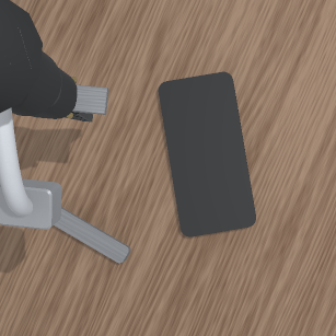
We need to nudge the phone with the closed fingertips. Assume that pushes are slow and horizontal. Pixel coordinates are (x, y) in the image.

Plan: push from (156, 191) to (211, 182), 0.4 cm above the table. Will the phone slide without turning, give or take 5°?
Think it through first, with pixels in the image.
In the image, it goes mostly right.
The center of mass is at (207, 154).
The push's line passes below the center of mass.
Pushing right, below the center of mass, turns it counterclockwise.
Answer: No.
